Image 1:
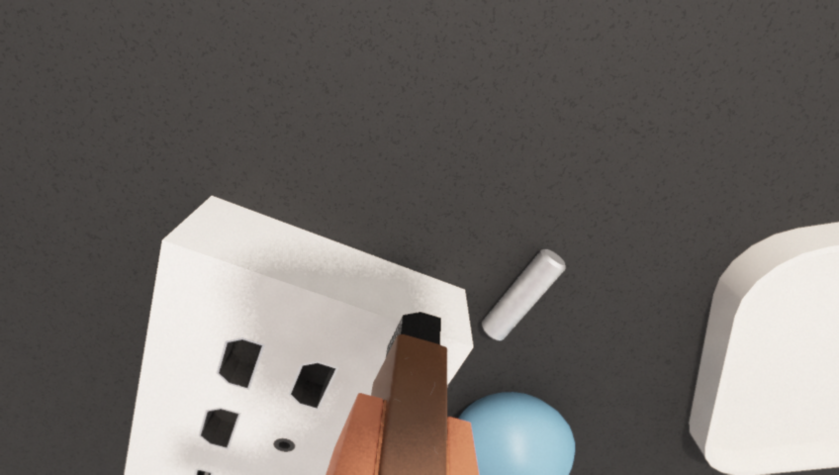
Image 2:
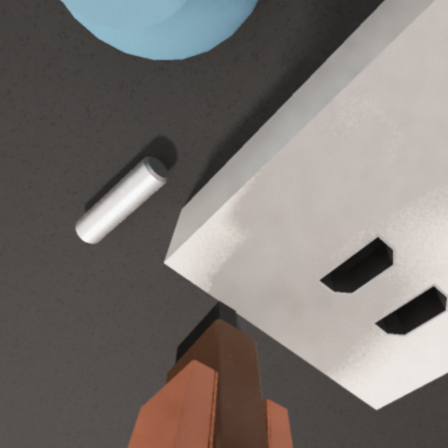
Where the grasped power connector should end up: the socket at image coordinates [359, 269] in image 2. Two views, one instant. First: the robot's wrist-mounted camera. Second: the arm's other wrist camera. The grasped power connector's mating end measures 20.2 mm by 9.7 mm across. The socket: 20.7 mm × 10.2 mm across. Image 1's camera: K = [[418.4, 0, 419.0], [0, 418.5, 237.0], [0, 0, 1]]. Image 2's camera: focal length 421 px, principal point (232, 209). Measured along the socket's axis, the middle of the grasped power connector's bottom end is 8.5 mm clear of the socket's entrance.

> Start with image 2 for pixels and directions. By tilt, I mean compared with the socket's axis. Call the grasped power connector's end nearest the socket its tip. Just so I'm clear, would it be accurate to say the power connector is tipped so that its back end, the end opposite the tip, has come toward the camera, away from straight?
Yes
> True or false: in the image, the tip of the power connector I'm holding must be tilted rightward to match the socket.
True
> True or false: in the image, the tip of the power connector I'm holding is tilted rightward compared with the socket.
False
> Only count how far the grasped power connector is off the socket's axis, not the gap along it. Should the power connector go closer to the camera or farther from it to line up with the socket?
Closer
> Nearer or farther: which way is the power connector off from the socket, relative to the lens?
Farther
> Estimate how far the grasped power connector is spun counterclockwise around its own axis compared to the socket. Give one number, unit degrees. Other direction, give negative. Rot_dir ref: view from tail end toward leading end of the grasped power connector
4
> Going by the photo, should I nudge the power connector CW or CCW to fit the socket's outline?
Nudge it 4° CW.
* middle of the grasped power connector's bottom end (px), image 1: (411, 334)
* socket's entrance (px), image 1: (311, 384)
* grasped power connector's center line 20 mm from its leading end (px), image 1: (405, 401)
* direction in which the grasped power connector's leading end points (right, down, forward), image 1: [0.06, -0.61, 0.79]
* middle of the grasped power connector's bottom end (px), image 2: (211, 331)
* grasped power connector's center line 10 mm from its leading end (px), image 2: (211, 357)
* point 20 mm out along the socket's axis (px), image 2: (376, 323)
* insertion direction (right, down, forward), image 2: [0.07, -0.51, 0.86]
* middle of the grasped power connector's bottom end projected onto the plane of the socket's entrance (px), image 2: (214, 310)
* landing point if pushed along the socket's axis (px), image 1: (412, 314)
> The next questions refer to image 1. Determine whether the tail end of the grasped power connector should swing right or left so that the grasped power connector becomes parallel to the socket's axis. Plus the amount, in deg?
1 deg right
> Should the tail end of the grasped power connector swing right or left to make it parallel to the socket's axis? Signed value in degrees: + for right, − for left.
1
